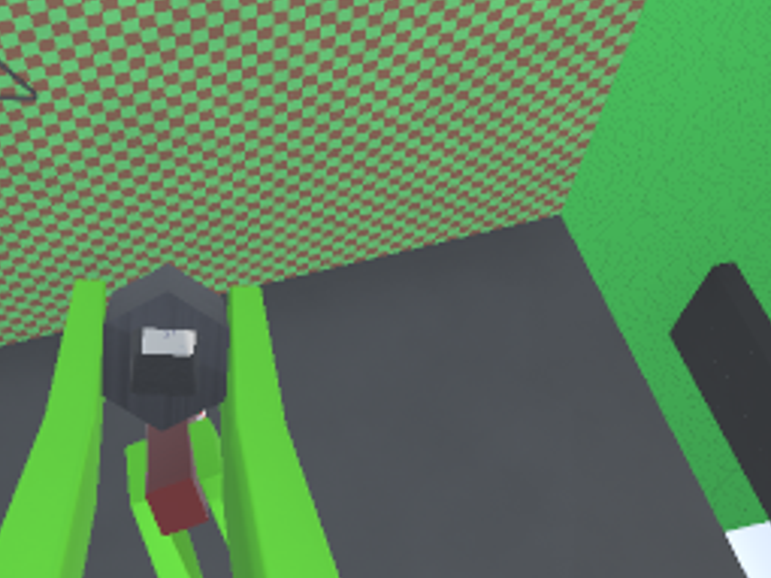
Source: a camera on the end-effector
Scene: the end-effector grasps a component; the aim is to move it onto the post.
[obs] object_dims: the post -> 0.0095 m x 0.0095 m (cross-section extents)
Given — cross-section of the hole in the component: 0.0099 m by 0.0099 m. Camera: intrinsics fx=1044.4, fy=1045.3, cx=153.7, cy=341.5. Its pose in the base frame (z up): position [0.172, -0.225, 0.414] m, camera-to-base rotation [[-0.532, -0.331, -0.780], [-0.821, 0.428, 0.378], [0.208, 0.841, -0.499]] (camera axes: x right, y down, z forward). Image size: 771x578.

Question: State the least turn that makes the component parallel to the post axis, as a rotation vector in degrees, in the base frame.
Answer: [-1, -2, 0]

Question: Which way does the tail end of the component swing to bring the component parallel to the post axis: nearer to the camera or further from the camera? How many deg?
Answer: 2° further

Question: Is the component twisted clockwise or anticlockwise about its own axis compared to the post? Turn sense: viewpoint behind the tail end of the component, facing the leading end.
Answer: Clockwise

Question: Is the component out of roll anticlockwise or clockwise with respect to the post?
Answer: Clockwise

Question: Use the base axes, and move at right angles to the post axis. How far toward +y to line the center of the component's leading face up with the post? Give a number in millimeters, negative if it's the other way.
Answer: 18

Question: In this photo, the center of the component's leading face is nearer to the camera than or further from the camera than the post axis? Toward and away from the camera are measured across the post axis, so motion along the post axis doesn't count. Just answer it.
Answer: Nearer

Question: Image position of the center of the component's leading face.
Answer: (165, 325)

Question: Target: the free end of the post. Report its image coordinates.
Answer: (176, 507)

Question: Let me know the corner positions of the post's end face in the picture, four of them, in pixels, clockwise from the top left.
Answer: (144, 494), (191, 477), (209, 520), (162, 537)

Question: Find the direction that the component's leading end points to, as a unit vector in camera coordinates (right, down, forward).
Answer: [0.02, -0.25, 0.97]

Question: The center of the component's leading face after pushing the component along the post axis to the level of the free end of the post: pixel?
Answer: (165, 307)
